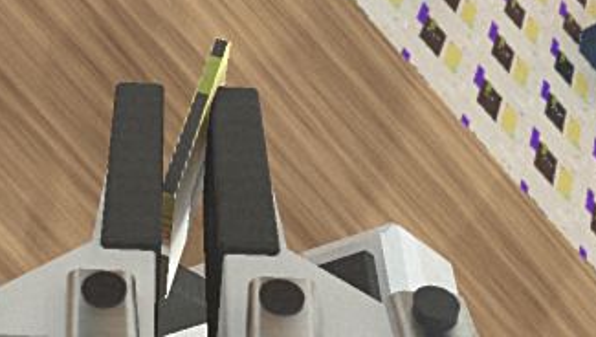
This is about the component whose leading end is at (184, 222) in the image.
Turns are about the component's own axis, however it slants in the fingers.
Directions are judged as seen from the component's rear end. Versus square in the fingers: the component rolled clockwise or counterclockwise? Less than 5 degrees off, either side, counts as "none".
Clockwise
